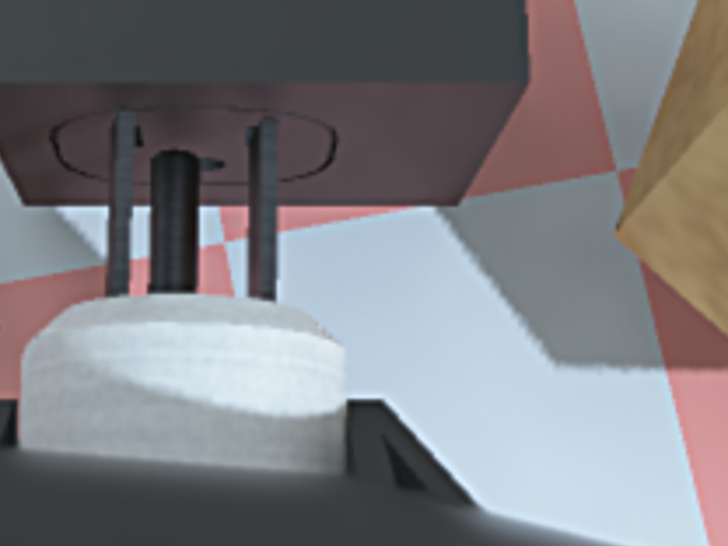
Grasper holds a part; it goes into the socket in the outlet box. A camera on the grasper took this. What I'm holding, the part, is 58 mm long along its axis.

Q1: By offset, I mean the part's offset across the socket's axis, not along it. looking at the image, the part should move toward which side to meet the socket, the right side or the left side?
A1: the right side
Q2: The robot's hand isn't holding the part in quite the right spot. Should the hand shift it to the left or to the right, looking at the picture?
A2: It should shift it to the right.
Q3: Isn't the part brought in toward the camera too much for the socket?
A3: Yes
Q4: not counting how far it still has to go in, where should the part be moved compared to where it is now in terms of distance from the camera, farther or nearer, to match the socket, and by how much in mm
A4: farther, 9.1 mm
